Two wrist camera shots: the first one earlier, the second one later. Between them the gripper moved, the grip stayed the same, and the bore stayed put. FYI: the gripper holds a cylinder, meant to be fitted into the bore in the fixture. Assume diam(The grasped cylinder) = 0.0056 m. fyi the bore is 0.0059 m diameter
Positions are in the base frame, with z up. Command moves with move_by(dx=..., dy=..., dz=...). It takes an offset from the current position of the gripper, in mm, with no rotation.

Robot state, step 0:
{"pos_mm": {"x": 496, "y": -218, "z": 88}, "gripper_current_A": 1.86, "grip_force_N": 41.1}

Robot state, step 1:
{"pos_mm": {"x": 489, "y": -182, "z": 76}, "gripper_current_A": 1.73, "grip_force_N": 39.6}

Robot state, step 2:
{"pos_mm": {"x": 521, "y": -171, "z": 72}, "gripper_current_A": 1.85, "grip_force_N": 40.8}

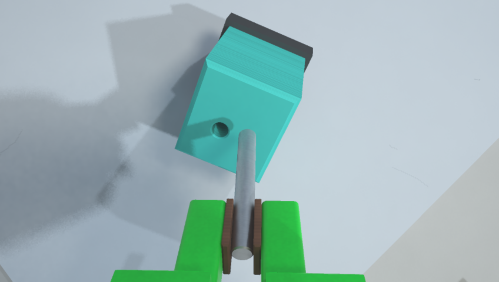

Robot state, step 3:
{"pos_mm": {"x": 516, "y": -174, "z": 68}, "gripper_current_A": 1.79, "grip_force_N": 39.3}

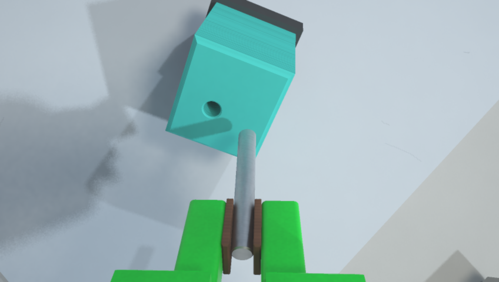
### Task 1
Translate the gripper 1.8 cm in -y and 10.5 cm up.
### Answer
move_by(dx=0, dy=-18, dz=105)

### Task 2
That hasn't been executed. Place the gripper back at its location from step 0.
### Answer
move_by(dx=-20, dy=-44, dz=20)
